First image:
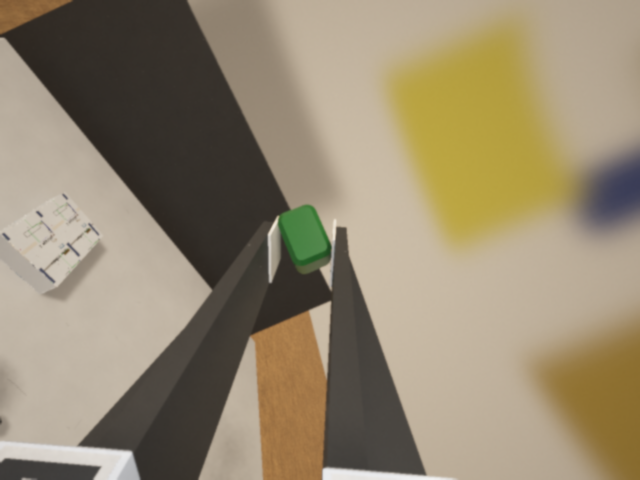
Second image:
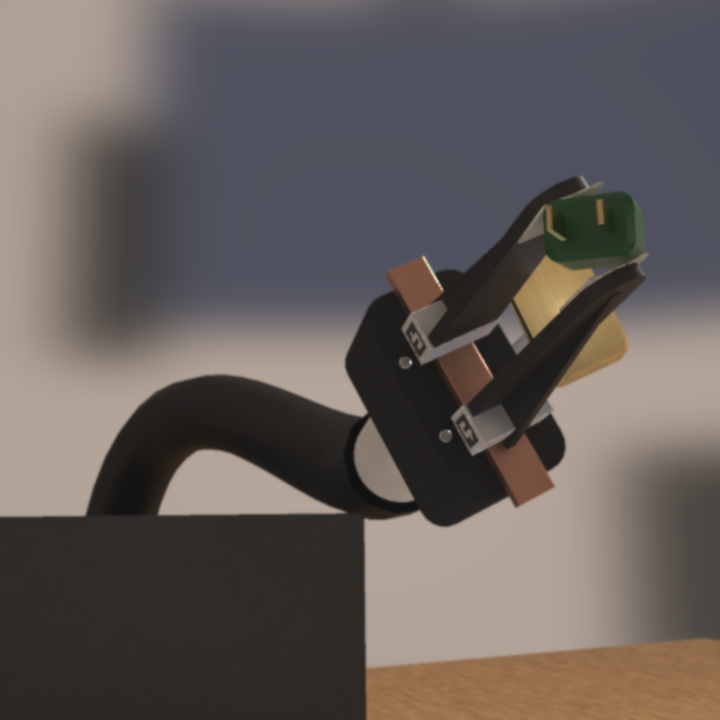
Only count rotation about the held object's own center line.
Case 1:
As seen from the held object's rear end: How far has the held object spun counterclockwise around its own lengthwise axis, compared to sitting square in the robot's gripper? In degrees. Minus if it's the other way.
27
